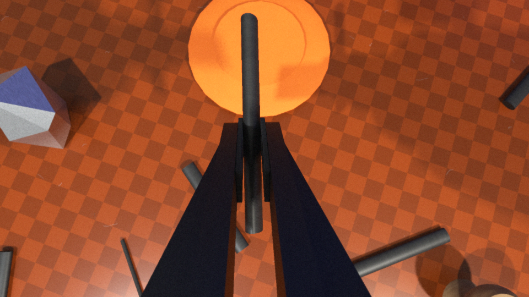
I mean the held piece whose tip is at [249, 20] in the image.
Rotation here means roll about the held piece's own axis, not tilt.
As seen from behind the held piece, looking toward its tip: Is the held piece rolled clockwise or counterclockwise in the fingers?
Counterclockwise
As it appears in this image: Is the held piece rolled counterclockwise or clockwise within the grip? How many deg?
Counterclockwise, 8°
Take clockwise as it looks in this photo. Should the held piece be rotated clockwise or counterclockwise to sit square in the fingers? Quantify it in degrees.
Clockwise, 8°
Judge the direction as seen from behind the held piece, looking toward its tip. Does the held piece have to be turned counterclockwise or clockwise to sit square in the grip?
Clockwise
